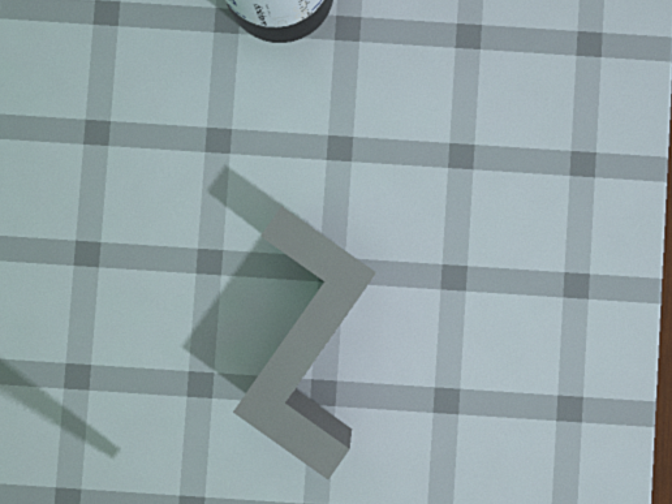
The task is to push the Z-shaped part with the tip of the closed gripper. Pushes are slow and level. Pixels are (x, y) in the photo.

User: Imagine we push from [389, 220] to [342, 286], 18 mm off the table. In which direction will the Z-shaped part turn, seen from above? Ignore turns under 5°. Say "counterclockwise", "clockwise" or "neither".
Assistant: neither
